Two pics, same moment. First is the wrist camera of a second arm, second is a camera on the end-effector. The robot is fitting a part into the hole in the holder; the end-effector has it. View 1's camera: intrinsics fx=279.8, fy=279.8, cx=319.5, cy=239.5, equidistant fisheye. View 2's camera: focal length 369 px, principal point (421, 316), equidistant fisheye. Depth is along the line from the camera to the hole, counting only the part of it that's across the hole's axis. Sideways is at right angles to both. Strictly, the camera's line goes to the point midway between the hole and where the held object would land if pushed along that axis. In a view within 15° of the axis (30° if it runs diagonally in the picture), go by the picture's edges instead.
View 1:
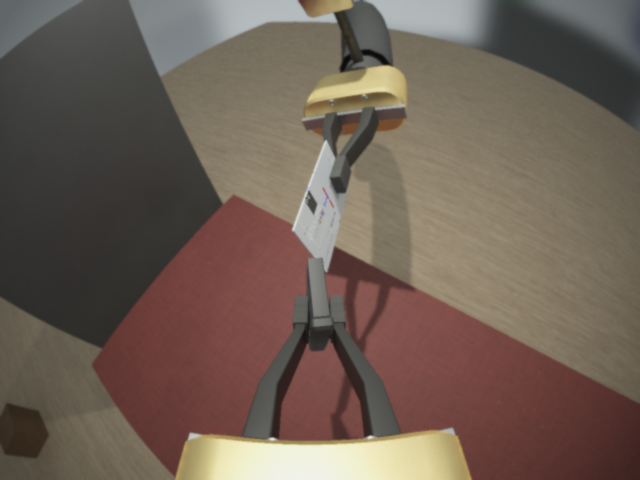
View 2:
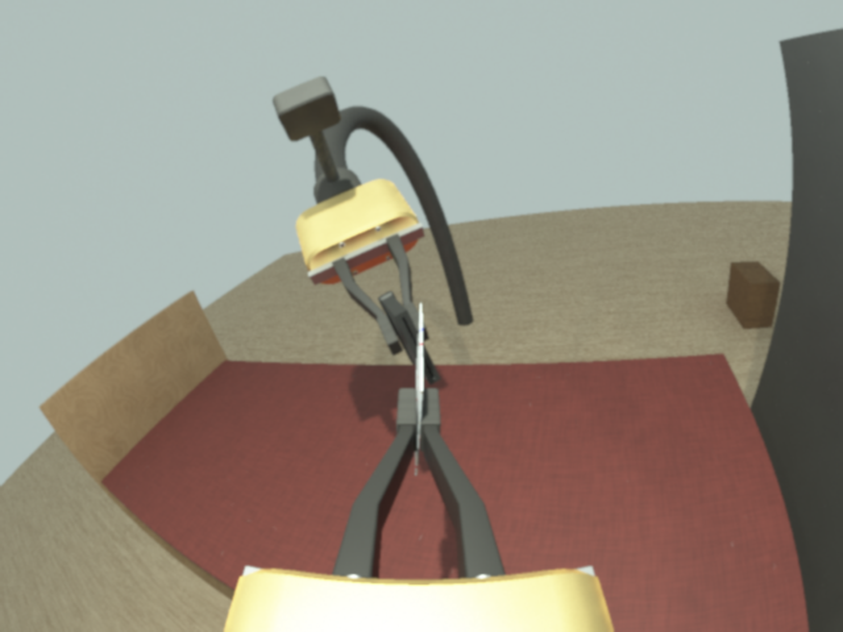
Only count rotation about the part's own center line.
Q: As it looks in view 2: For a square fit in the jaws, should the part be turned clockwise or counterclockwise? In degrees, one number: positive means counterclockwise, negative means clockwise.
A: 3
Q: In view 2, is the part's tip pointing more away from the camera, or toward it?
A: away
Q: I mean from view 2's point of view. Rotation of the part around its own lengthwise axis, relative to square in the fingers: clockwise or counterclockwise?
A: clockwise
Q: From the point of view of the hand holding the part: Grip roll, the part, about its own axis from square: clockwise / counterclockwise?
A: clockwise
